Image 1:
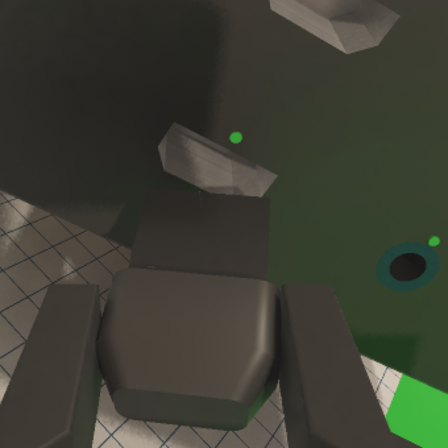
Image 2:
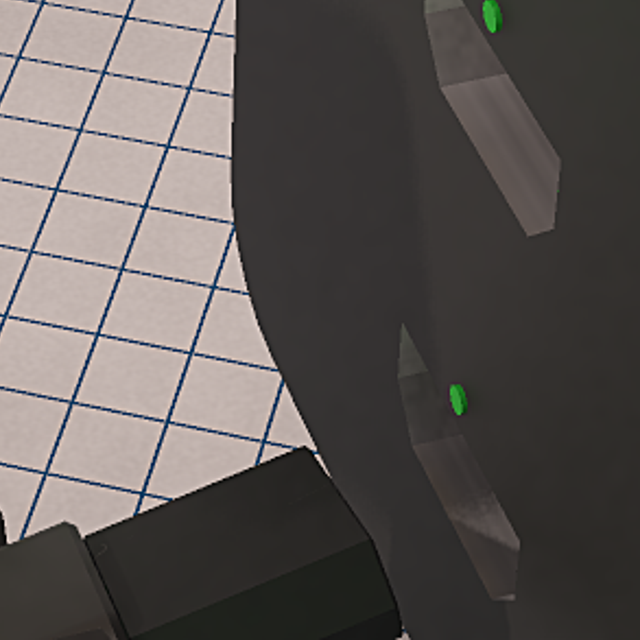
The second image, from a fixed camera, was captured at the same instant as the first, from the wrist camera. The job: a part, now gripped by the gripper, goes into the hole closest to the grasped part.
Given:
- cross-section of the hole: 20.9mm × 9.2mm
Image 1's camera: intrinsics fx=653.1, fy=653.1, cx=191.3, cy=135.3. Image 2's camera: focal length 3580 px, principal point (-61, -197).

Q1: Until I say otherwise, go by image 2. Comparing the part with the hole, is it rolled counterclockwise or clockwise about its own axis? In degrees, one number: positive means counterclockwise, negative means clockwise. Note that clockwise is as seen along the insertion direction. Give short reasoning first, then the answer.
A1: Across its tip, its midline runs from (338, 488) to (380, 598)
Matched to the hole, that would run from (348, 506) to (370, 580)
So it's rolled about 30° counterclockwise
Final answer: 30

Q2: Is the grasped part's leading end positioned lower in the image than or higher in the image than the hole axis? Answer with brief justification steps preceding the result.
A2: Tip at (359, 543), hole at (454, 475)
Gap along the axis ≈ 7.1 mm
Pushed straight in, it lands at (457, 520)
Its miss has a component of 45.2 px toward the bottom of the picture
Scale that way ≈ 15.06 px/mm
Offset = 45.2 / 15.06 = 3.0 mm
Final answer: Lower

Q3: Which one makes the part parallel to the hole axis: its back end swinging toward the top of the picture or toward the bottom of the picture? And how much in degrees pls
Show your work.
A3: Tip at (359, 543)
10 mm back along its center line: (223, 600)
If it were straight, that would be at (220, 576)
The difference has a component of 23.9 px toward the bottom of the picture
At about 15.21 px/mm, that's 23.9 / 15.21 = 1.6 mm
Its back end leans asin(1.6 / 10) = 9° that way, so its tip points toward the top of the picture
Final answer: Up, 9 degrees

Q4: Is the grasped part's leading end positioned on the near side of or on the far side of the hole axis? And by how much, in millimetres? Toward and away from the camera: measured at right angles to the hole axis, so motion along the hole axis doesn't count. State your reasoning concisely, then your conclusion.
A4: Image 2: tip at (359, 543), hole at (454, 475)
Image 1: tip at (208, 209), hole at (213, 168)
Let g be the gap along the axis, d the offset away from image 2's camera, and s the offset downward in image 2
s ≈ 3.0 mm
In image 2 it looks 7.4 mm out along the axis: 0.96 g + 0.3 d = 7.4
In image 1 it looks -1.0 mm across the axis (right is positive): -0.95 d + 0.3 s = -1.0
Solving: g = 7.1 mm, d = 2.0 mm
Final answer: Far side, 2.0 mm

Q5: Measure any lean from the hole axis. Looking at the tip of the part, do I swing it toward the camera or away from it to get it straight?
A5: Away

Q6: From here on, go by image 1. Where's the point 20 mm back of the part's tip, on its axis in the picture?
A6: (194, 311)

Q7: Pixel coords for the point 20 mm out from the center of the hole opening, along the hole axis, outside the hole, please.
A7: (215, 240)

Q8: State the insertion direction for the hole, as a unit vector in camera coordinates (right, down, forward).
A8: [0.01, -0.48, 0.88]

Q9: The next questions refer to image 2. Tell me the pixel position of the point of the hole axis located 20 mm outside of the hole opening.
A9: (174, 540)

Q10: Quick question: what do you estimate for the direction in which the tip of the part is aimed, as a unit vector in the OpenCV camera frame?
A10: [0.93, -0.37, 0.05]

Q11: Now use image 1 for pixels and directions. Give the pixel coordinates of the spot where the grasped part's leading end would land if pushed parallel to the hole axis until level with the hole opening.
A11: (207, 185)

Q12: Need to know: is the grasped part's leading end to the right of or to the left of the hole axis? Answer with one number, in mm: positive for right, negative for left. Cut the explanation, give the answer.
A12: -1.0

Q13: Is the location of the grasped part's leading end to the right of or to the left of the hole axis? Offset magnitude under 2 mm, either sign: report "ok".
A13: ok
